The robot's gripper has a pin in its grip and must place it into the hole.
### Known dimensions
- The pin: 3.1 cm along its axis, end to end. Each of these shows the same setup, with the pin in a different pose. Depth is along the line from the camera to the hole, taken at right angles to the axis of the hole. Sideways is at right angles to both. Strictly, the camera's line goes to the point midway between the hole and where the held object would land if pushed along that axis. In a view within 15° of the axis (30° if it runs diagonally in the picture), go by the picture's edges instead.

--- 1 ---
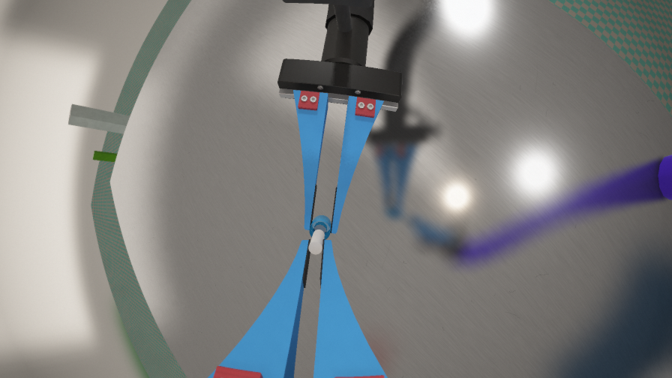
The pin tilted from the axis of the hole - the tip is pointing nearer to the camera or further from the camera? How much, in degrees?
0 degrees

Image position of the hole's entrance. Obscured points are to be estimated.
[319, 231]

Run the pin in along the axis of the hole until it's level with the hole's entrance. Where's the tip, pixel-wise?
[319, 231]

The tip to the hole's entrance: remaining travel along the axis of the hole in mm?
Unclear from this far: about 0 to 19 mm. A closer look would settle it.

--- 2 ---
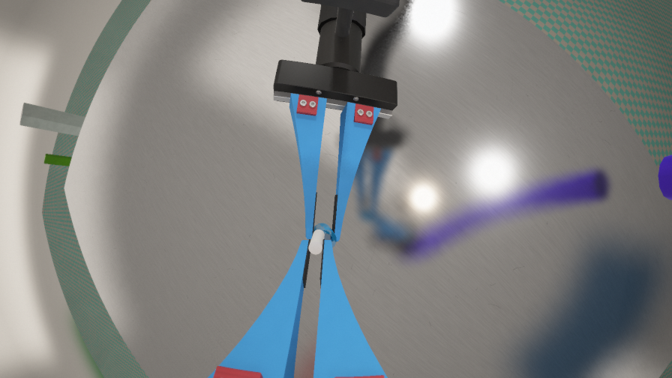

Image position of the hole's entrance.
[325, 240]

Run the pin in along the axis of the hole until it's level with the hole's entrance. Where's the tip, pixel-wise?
[317, 233]

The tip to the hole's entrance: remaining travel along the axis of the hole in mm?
5.3 mm

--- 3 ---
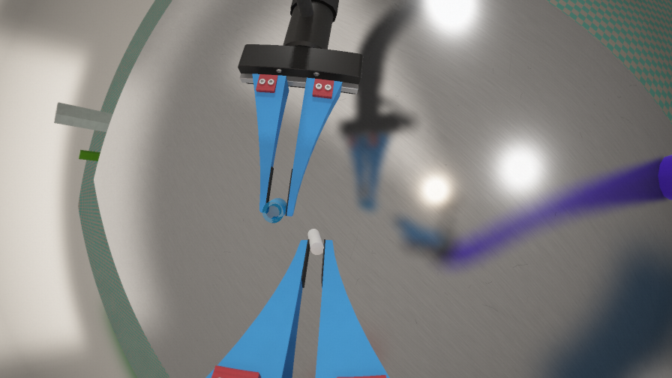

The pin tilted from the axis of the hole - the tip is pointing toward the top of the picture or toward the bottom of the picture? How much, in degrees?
2 degrees up

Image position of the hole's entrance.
[272, 212]

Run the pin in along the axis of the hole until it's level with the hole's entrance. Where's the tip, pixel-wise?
[313, 232]

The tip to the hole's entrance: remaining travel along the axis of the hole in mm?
Unclear from this far: about 0 to 14 mm. A closer look would settle it.
